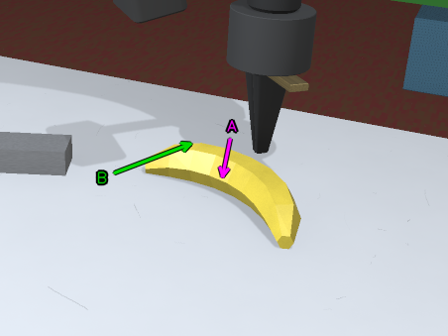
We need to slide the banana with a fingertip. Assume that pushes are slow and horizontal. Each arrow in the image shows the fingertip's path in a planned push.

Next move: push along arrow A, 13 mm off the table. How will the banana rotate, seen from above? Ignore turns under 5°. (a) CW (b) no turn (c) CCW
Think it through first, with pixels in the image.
The push goes from (230, 139) to (222, 176).
In the image, it goes mostly down.
The center of mass is at (234, 181).
The push's line passes left of the center of mass.
Pushing down, left of the center of mass, turns it counterclockwise.
Answer: c
